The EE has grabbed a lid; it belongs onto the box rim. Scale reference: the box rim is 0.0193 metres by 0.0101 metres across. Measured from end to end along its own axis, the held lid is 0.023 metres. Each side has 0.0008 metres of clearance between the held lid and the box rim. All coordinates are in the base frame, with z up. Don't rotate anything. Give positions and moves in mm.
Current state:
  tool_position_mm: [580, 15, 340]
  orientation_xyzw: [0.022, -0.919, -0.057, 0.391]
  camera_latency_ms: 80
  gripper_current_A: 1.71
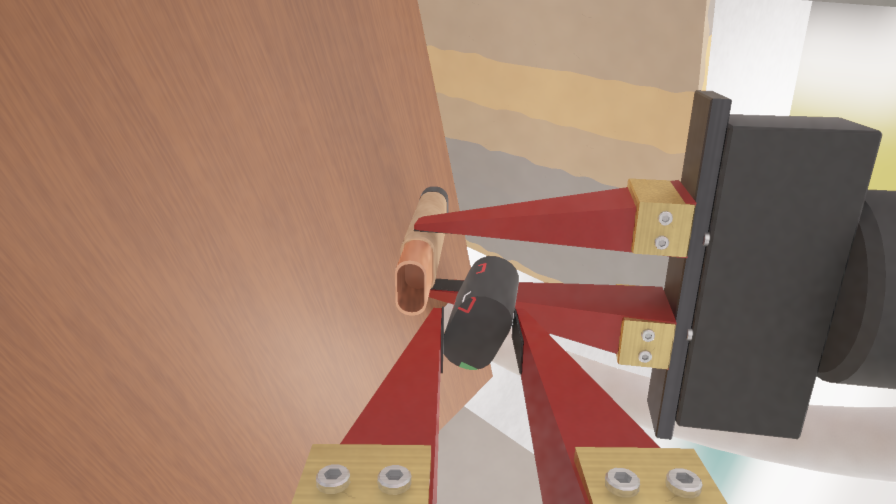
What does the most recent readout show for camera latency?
80 ms
